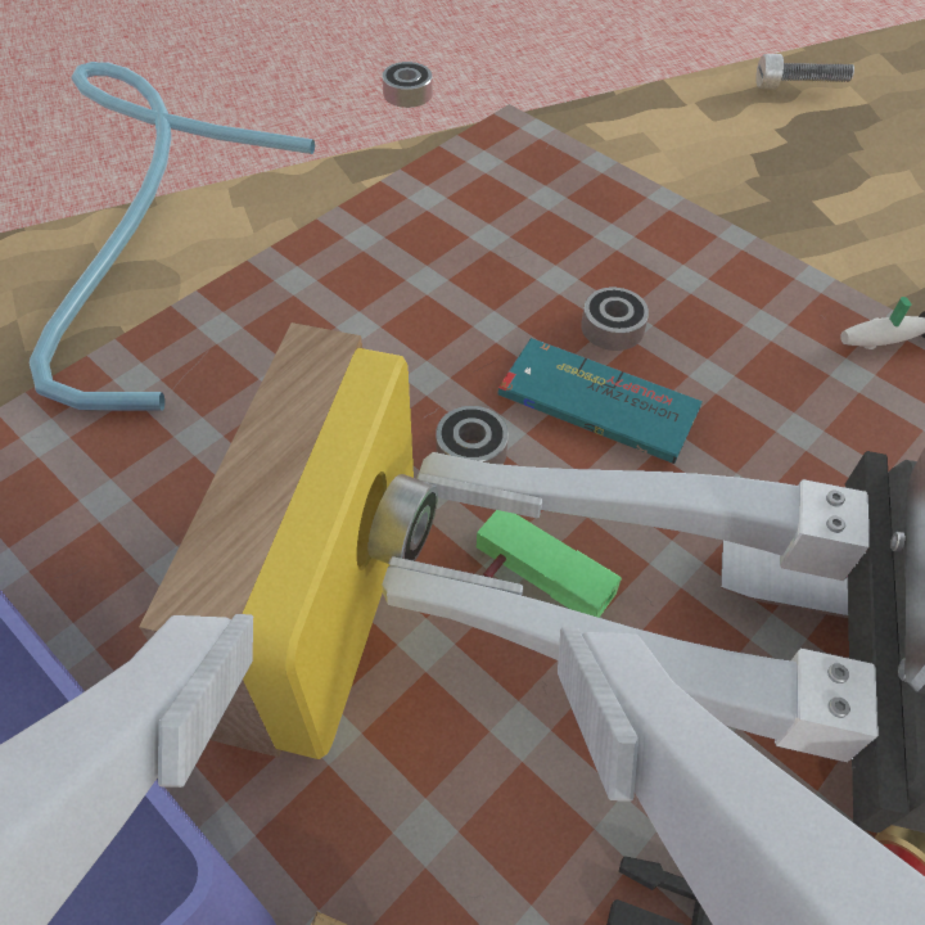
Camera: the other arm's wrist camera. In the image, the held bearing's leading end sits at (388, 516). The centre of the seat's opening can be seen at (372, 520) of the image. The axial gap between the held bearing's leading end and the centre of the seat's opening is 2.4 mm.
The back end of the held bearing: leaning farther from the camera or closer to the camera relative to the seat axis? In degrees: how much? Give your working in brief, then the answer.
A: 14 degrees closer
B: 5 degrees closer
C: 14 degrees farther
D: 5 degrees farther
Leading end at (388, 516)
10 mm back along its center line: (423, 528)
If it were straight, that would be at (425, 523)
The difference has a component of 0.5 px closer to the camera
At about 0.59 px/mm, that's 0.5 / 0.59 = 0.8 mm
Its back end leans asin(0.8 / 10) = 5° that way, so its leading end points farther from the camera
So: B
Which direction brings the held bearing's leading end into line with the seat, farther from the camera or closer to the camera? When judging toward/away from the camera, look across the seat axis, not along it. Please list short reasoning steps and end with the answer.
Leading end at (388, 516), seat at (372, 520)
Gap along the axis ≈ 2.4 mm
Pushed straight in, it lands at (379, 514)
Its miss has a component of 5.3 px farther from the camera
Scale that way ≈ 0.81 px/mm
Offset = 5.3 / 0.81 = 6.5 mm
So: Closer
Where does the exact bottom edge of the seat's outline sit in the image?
(361, 567)
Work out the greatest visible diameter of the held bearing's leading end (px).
89
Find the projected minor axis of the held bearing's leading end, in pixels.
24
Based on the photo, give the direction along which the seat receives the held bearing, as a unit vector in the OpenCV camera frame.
[-0.97, -0.20, 0.13]
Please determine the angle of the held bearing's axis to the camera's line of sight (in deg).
74
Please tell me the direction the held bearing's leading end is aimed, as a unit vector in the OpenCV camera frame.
[-0.92, -0.32, 0.21]
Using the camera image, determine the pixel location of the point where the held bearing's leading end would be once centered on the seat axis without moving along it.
(381, 522)
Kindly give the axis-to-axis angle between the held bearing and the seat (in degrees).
9
